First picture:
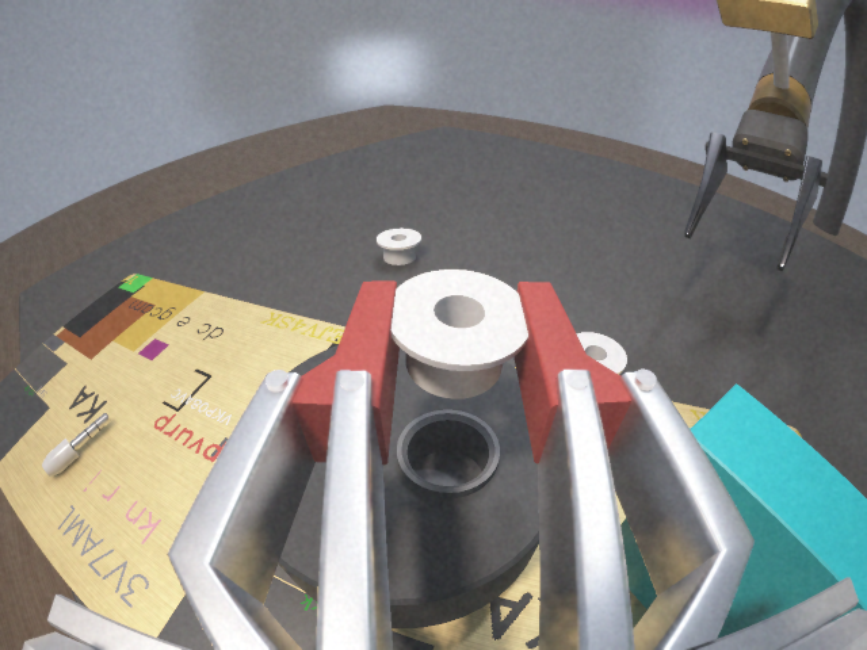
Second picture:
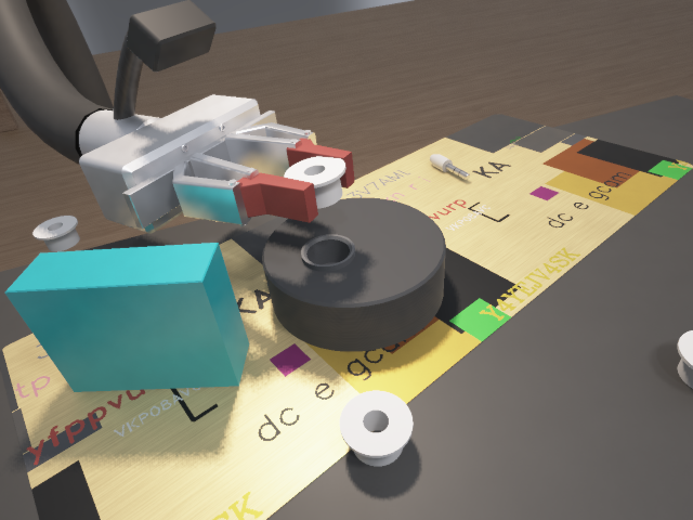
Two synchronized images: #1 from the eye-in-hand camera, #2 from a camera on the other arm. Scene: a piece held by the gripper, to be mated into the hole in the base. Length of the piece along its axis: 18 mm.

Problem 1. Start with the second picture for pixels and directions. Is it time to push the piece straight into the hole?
Not yet. Tilt the piece's top 5° right, pivoting on its bottom. Move the piece 1.0 mm farther from the camera. Then slide it straight in.
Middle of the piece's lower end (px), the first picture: (454, 360)
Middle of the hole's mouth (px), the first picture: (448, 448)
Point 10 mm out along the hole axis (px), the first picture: (449, 430)
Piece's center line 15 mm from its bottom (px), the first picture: (458, 319)
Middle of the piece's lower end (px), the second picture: (321, 196)
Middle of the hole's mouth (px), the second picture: (327, 249)
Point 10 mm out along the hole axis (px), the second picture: (326, 237)
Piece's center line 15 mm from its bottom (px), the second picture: (315, 174)
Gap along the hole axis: 39.6 mm
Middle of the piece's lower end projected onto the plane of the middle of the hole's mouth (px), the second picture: (328, 250)
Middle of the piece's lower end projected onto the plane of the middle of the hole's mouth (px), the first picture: (450, 446)
